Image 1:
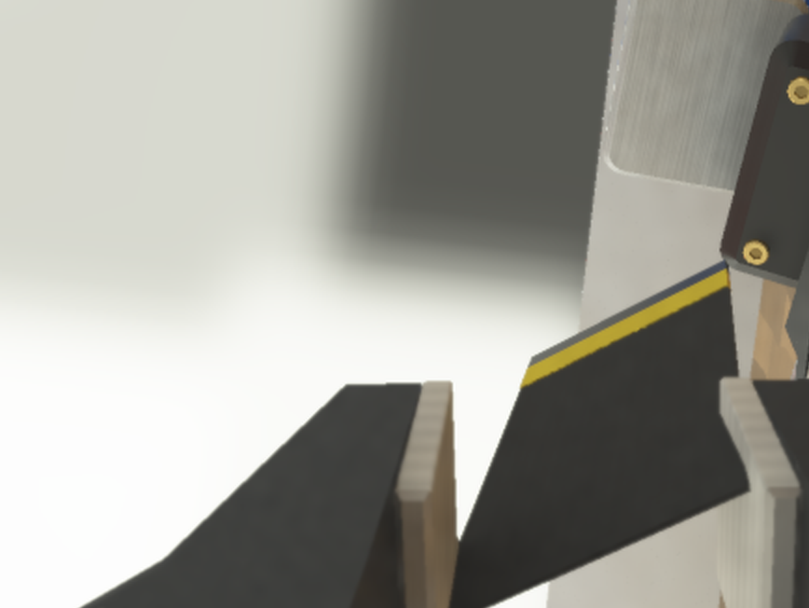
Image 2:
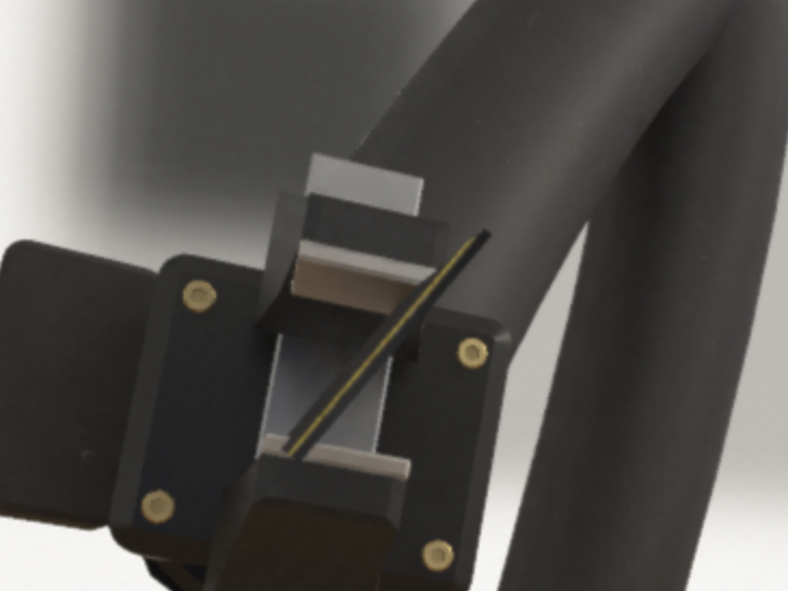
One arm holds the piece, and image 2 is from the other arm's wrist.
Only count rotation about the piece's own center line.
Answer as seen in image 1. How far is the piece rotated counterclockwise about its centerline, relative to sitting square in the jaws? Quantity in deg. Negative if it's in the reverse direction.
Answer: 29.1
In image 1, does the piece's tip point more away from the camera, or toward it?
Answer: Away
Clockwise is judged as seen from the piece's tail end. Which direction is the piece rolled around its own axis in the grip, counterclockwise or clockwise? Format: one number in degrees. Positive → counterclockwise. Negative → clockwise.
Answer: 29.1
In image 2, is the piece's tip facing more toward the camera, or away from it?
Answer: Toward
